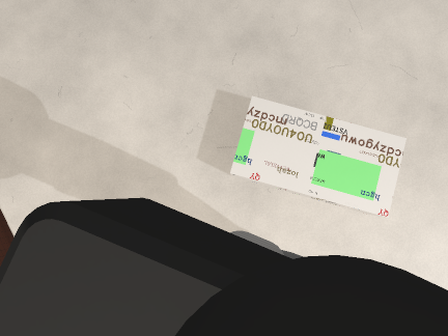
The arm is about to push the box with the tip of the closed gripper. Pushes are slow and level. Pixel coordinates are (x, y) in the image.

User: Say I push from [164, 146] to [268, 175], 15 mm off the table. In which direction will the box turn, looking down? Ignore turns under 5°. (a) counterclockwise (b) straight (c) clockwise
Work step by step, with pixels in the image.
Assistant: In the image, it goes mostly right.
The center of mass is at [313, 158].
The push's line passes below the center of mass.
Pushing right, below the center of mass, turns it counterclockwise.
Answer: a
